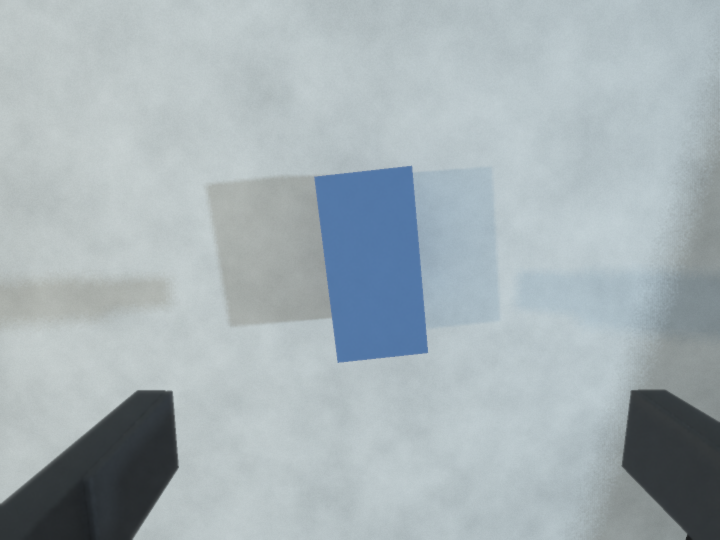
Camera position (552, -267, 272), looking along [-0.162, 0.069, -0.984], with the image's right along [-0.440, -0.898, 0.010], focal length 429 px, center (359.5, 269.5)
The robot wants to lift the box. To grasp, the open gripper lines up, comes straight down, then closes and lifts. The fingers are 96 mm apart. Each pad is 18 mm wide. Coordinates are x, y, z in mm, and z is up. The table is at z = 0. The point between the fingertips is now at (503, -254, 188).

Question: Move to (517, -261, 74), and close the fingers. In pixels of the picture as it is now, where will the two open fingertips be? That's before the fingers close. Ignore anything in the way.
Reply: (273, 266) and (478, 266)

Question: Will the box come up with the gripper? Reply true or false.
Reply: true

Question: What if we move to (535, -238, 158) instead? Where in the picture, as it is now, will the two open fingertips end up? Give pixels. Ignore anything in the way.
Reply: (108, 299) and (461, 299)

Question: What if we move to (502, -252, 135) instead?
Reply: (238, 349) and (523, 349)

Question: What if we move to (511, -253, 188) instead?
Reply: (154, 402) and (609, 402)

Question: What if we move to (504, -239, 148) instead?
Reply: (186, 378) and (499, 377)

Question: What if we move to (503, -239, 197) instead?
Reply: (89, 487) and (581, 485)

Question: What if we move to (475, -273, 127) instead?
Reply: (331, 382) and (597, 381)

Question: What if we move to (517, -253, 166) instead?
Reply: (178, 341) and (549, 341)
